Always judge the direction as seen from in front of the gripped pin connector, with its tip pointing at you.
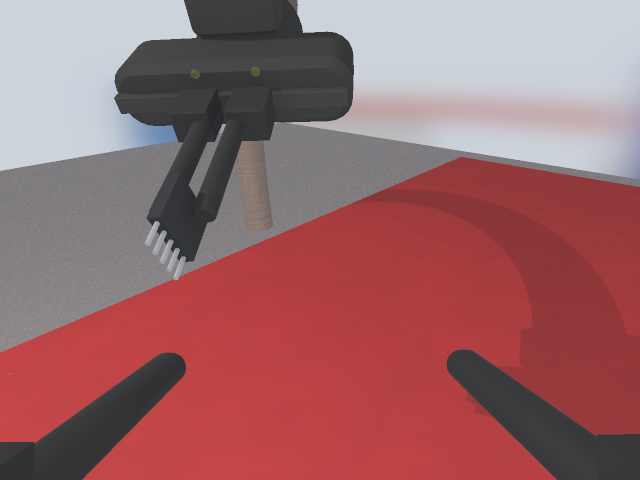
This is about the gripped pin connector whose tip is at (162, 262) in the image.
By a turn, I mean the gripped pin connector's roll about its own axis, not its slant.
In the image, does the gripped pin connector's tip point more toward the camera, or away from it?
Toward

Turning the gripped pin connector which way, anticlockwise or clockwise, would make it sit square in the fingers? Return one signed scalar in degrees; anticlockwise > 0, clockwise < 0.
-11

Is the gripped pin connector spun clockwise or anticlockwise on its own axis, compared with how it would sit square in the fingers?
Anticlockwise
